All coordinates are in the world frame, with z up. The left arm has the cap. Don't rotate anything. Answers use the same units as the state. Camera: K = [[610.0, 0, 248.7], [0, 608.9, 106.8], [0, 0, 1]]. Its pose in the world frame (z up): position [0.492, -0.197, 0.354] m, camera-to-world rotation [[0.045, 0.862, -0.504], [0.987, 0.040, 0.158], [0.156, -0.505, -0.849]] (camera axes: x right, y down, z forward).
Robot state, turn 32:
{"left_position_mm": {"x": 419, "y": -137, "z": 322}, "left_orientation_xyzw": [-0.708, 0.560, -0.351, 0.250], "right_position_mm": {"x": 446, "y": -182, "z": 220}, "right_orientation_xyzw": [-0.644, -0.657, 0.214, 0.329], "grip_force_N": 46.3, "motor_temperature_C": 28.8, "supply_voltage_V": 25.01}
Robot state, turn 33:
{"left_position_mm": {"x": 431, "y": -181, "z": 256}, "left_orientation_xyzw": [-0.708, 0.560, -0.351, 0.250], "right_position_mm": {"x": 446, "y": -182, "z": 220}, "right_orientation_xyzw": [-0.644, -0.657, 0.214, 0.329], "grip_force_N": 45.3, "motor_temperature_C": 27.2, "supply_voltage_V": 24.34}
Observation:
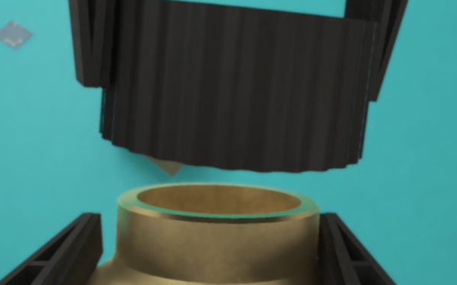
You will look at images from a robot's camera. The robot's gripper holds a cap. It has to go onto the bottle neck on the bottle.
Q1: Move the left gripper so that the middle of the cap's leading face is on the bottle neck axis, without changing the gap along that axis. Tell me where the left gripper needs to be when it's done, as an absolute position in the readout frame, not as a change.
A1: {"x": 423, "y": -181, "z": 243}
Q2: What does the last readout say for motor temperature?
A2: 27.2 C
